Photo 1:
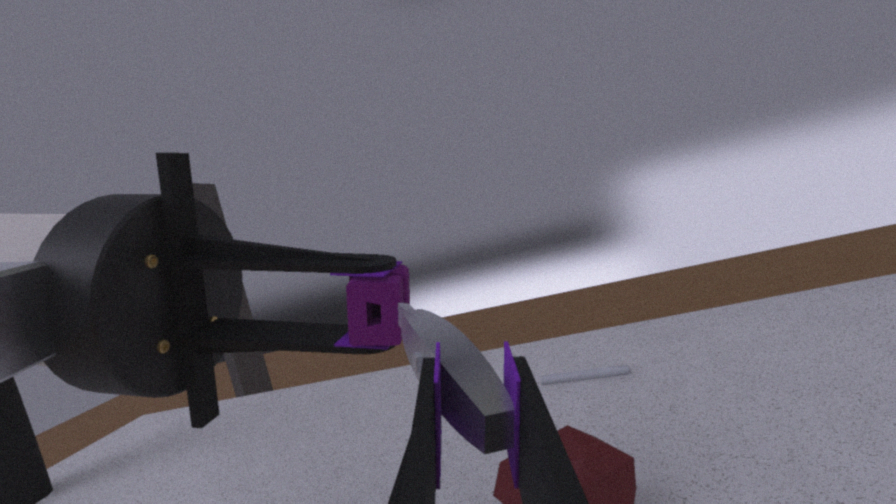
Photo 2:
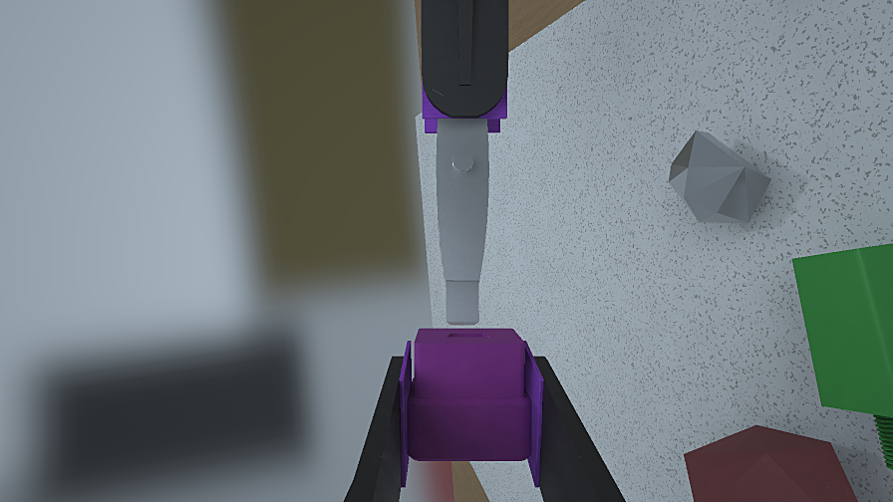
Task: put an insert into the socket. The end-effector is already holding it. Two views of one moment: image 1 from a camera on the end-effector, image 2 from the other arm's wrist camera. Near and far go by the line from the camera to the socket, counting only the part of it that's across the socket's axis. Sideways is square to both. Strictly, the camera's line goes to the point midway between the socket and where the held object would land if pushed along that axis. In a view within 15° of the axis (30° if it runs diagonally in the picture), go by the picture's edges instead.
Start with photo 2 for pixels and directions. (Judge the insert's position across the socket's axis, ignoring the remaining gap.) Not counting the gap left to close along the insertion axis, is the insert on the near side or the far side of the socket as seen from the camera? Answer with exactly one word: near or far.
far

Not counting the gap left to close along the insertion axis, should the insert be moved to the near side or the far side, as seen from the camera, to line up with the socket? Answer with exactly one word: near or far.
near

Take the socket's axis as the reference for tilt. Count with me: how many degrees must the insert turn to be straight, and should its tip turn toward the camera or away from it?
19 degrees, away from the camera.
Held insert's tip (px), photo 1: x=403, y=312
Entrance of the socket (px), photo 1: x=374, y=314
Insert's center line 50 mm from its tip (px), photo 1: x=452, y=372
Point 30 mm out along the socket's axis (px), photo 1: x=358, y=347
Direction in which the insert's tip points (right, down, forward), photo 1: [-0.33, -0.19, 0.93]
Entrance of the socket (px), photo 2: x=467, y=335
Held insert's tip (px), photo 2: x=462, y=323
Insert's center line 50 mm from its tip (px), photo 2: x=461, y=146
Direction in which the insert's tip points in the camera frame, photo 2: [-0.01, 0.95, -0.32]
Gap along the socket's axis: 0.08 cm
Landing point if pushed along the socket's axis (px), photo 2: x=462, y=327
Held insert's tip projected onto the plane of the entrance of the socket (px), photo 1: x=404, y=312

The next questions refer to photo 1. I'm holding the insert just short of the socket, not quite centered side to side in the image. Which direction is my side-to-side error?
Rightward.

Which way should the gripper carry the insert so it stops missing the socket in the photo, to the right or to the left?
It should carry it to the left.
